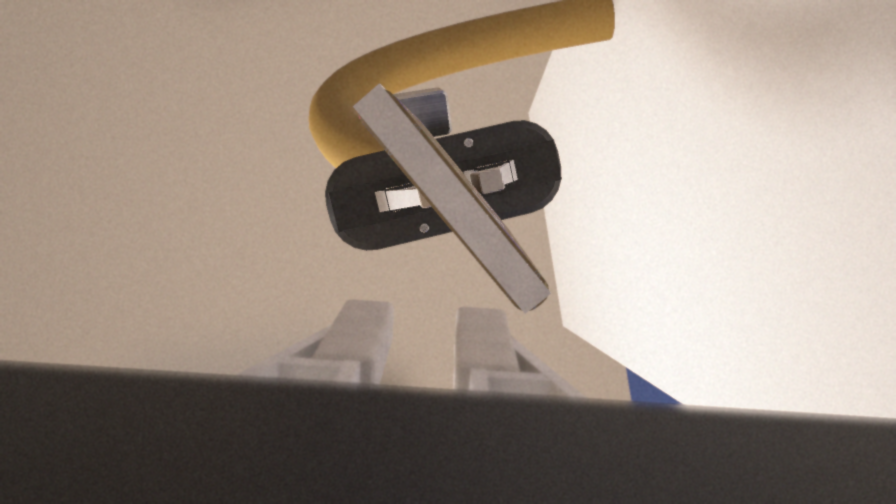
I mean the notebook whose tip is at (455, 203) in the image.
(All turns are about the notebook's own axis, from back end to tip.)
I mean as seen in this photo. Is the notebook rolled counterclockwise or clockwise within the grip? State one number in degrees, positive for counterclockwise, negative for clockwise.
27
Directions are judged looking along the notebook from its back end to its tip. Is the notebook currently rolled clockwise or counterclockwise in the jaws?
Clockwise
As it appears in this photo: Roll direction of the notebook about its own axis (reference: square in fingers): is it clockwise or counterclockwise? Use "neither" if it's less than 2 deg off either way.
Counterclockwise
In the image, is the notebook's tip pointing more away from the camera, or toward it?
Toward
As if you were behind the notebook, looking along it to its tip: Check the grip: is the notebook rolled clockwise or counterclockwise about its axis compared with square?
Clockwise
